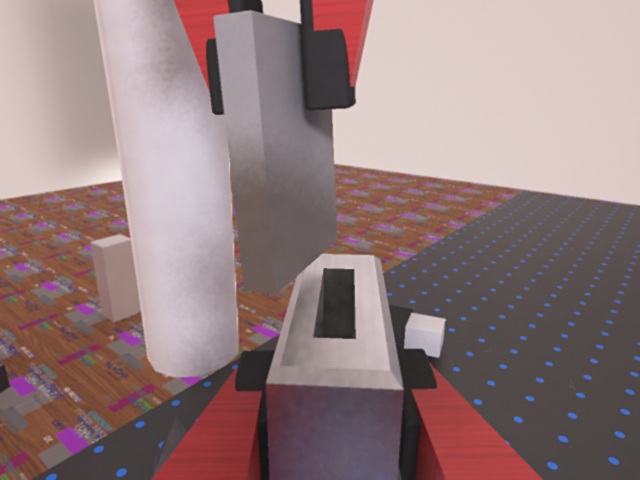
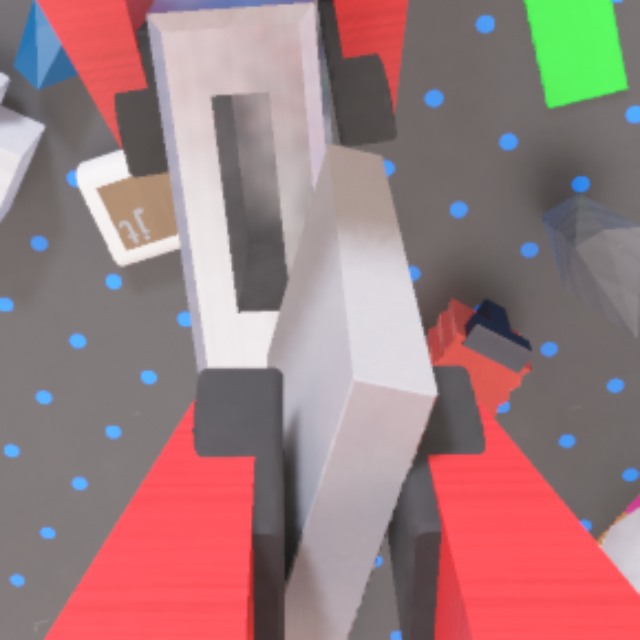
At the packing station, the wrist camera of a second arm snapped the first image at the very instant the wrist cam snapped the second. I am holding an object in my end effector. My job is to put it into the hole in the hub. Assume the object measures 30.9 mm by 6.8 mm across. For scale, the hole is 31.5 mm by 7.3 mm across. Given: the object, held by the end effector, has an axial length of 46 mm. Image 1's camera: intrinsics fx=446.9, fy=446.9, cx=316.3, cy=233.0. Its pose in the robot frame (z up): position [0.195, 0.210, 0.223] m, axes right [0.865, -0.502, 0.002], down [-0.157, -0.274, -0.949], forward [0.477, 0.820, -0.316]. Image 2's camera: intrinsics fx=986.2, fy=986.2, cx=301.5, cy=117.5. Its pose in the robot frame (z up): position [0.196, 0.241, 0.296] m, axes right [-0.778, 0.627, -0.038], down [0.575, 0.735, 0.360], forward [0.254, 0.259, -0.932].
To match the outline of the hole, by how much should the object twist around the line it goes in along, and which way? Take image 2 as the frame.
Anticlockwise, 19°.

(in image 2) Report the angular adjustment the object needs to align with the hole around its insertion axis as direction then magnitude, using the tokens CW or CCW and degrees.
CCW 19

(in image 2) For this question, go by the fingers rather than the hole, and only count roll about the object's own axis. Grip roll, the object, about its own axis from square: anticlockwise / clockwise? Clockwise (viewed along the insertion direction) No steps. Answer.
Clockwise

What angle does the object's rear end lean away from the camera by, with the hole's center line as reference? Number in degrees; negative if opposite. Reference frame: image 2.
-1

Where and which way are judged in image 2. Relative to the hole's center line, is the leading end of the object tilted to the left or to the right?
Left

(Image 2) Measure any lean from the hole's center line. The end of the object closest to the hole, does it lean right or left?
It leans left.

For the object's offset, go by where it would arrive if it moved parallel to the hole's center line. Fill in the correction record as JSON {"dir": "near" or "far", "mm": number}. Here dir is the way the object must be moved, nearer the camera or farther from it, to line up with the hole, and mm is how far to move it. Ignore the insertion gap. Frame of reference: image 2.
{"dir": "near", "mm": 3}

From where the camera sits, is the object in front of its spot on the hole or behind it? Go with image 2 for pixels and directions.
behind

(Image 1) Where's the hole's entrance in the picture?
(337, 297)

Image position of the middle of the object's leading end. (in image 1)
(296, 262)

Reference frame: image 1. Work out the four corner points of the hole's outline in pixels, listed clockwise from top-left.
(323, 268), (354, 269), (355, 339), (312, 337)

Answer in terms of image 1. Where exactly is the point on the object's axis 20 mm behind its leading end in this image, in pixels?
(290, 168)

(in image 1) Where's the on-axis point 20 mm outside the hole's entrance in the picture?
(338, 201)

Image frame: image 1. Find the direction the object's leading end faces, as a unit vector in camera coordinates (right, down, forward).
[0.05, 0.95, 0.30]

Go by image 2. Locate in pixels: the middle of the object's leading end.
(322, 259)

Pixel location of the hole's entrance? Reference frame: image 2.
(252, 207)

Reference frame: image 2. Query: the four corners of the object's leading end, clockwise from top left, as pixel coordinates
(327, 142), (381, 155), (316, 365), (266, 354)

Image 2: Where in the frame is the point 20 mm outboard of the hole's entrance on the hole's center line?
(237, 290)

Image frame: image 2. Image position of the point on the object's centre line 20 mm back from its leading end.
(329, 352)

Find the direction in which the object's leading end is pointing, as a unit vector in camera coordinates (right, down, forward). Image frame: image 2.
[-0.02, -0.37, 0.93]

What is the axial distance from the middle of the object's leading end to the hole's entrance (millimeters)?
5 mm

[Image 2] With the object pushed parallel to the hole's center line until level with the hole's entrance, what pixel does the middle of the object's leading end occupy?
(322, 237)

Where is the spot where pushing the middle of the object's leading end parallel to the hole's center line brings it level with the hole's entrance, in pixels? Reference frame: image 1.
(297, 286)
